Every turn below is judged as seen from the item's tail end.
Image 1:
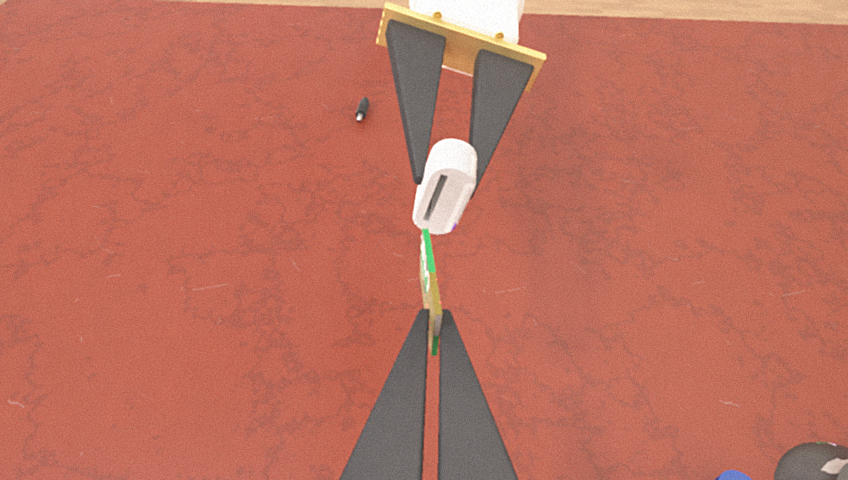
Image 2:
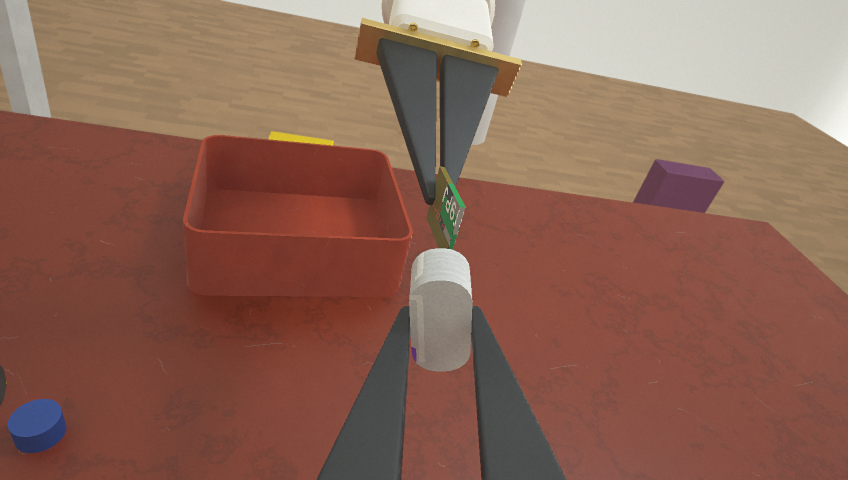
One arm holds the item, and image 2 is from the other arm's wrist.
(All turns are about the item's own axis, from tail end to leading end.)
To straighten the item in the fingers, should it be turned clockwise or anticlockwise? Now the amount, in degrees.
Anticlockwise, 2°
